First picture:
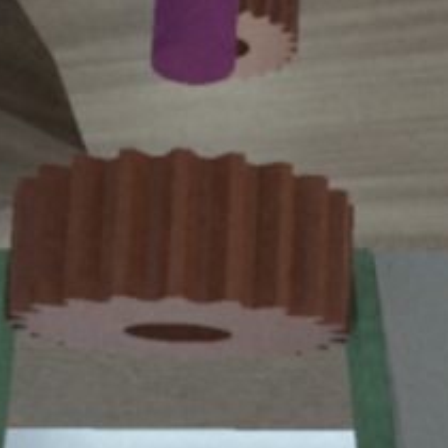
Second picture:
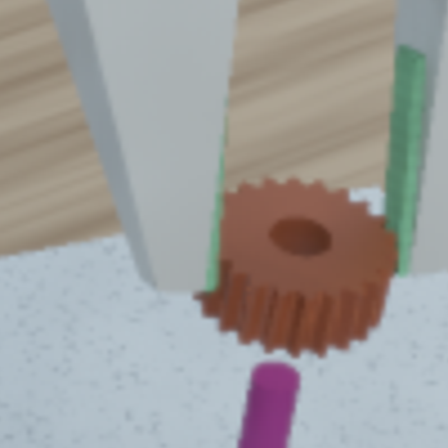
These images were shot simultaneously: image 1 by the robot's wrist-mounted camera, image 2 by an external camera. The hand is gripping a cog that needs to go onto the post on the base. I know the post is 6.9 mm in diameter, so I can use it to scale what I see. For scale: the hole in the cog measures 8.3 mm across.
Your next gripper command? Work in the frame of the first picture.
Tilt the cog's back end 3.6° nearer to the camera, pivoting on its leading end. Shift the cog 1 mm further from the camera. Then slide it straight on.
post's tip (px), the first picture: (192, 65)
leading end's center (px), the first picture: (183, 207)
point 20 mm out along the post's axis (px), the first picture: (178, 304)
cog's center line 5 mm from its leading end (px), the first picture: (180, 270)
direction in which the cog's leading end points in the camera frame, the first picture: [0.05, -0.99, 0.15]
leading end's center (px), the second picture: (287, 295)
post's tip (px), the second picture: (276, 375)
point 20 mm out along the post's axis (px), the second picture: (298, 253)
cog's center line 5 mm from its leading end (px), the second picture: (294, 266)
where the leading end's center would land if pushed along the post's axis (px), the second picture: (273, 371)
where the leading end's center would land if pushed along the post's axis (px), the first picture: (192, 58)
